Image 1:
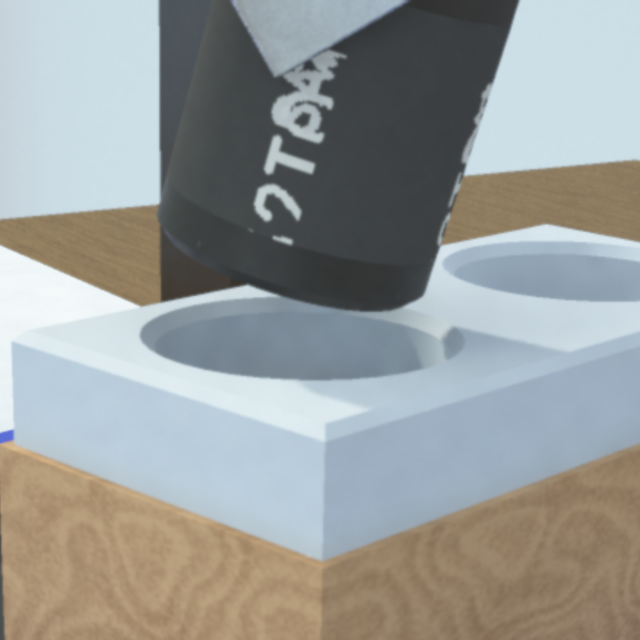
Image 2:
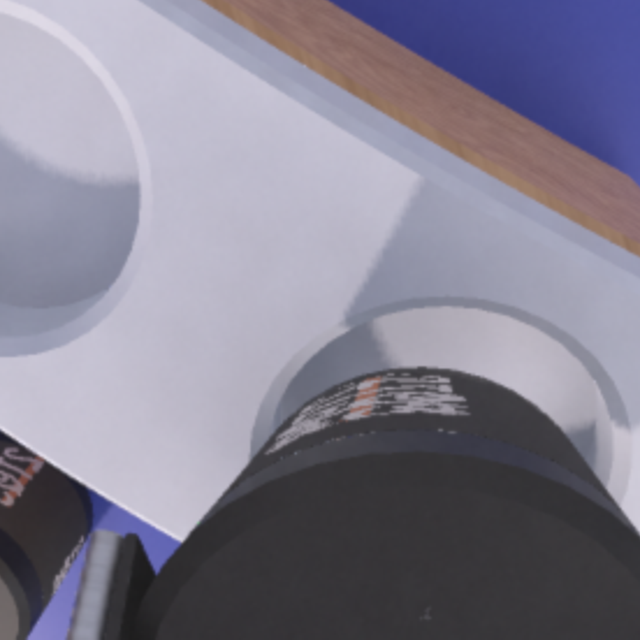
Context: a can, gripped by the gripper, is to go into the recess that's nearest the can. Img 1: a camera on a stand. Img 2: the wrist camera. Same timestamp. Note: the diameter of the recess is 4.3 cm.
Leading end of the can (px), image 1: (288, 262)
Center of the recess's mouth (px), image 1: (303, 334)
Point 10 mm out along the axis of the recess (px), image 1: (304, 267)
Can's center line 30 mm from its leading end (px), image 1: (347, 62)
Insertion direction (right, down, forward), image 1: [-0.03, 0.95, 0.31]
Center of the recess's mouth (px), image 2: (441, 468)
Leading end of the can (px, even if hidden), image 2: (418, 527)
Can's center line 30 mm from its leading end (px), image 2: (415, 614)
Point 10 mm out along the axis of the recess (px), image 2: (443, 507)
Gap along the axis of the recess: 9.9 mm
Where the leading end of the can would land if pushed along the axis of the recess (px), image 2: (418, 488)
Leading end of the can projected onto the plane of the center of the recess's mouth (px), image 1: (287, 328)
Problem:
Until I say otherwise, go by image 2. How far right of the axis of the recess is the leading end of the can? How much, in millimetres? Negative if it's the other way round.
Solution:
-2.9
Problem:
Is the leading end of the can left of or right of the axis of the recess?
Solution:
Left
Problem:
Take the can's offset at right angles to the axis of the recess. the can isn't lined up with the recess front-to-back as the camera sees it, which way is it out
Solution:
back, away from the camera
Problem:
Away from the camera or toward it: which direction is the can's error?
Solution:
Away from the camera.
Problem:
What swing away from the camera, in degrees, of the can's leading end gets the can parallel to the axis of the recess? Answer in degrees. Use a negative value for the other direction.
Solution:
-15
